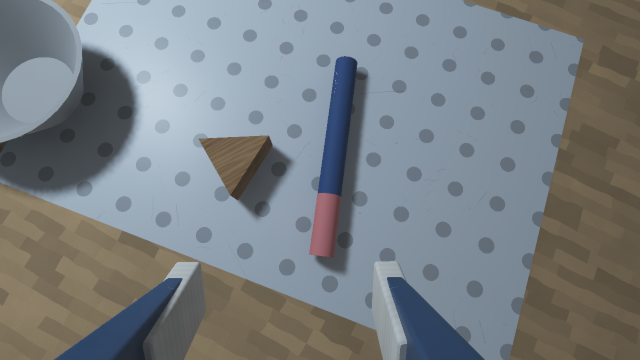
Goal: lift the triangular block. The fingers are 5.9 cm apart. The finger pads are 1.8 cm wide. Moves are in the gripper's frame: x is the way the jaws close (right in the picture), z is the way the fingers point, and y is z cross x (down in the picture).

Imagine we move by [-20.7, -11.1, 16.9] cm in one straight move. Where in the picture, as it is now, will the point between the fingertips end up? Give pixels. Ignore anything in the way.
[11, 13]

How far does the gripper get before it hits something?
About 23.6 cm

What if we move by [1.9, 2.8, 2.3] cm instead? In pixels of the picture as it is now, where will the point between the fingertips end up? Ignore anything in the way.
[337, 311]

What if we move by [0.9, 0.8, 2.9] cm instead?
[315, 262]

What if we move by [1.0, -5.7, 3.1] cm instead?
[316, 111]

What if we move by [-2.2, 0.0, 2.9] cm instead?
[243, 246]

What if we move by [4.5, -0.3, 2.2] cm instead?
[402, 247]

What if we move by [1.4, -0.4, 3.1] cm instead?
[326, 235]

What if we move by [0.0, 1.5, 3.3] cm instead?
[295, 271]

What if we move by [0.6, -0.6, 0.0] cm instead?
[306, 272]
